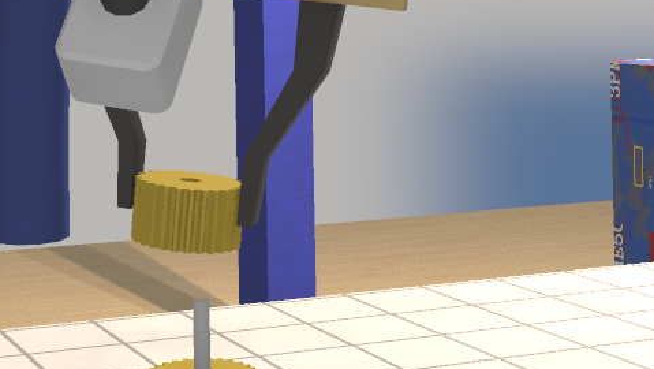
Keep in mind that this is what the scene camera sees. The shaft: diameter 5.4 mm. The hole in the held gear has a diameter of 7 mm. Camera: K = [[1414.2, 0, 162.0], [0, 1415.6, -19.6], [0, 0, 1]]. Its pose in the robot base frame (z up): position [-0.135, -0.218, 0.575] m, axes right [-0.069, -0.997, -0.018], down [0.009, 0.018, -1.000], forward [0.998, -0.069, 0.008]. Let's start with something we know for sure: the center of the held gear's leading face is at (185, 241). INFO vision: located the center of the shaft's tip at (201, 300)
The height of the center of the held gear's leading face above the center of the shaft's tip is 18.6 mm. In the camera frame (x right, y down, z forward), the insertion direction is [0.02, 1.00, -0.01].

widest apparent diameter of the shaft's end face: 17 px
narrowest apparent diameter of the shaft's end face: 4 px
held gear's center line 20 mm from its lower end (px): (190, 180)
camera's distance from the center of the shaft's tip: 47.0 cm
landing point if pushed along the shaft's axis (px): (186, 298)
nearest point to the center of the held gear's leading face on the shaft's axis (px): (199, 242)
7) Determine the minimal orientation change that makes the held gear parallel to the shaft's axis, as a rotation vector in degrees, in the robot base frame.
[-6, 3, 0]
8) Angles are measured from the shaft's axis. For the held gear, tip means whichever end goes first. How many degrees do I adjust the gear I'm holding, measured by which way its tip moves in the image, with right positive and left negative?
6°
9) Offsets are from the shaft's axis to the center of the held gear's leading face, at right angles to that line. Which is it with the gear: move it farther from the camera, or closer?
Move it closer to the camera, 3.1 mm.
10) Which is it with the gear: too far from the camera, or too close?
Too far from the camera, 3.1 mm.
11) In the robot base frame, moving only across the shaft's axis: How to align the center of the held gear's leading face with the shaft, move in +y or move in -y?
-y
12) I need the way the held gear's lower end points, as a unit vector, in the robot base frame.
[0.05, 0.10, -0.99]
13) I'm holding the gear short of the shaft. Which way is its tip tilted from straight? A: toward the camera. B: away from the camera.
B
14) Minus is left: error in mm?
-4.7 mm
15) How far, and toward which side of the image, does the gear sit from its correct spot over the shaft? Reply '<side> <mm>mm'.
left 4.7mm
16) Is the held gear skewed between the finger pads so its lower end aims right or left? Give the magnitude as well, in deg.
right, 1°
